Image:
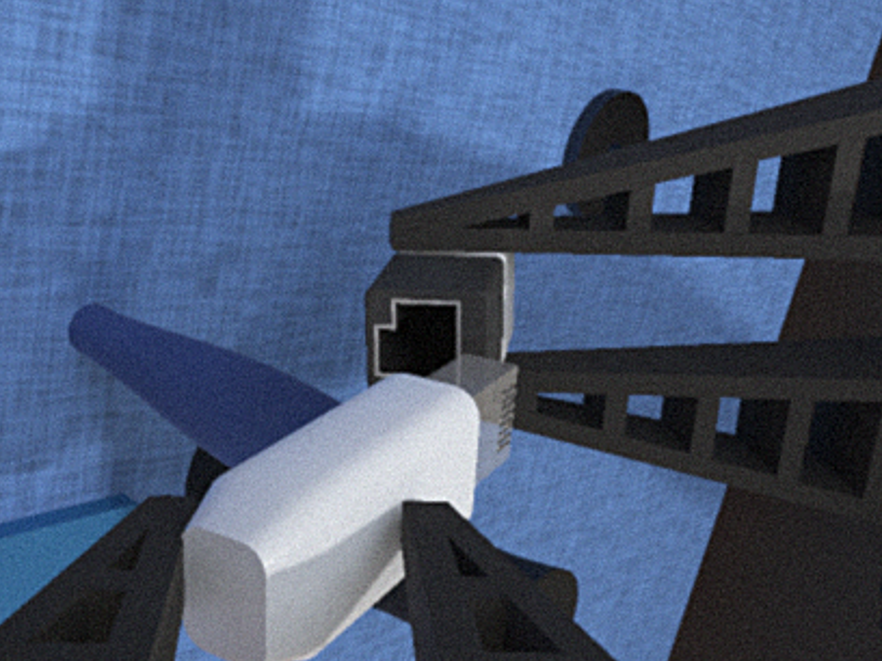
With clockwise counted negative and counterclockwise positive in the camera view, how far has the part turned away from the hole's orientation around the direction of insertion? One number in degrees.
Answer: -3.6°

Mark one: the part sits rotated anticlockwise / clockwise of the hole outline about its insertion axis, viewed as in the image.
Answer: clockwise

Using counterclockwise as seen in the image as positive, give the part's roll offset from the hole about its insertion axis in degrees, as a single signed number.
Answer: -3.6

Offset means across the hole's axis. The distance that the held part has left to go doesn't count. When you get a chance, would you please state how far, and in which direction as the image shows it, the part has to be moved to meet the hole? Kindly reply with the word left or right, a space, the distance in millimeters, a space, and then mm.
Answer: left 9 mm

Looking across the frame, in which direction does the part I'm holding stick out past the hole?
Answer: To the right.

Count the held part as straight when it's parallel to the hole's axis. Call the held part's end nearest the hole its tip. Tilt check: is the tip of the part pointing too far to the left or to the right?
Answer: right

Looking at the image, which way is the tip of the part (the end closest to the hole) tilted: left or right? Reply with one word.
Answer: right

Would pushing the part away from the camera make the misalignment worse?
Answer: Yes

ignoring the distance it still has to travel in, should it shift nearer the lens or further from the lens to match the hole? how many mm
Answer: nearer the lens, 2 mm
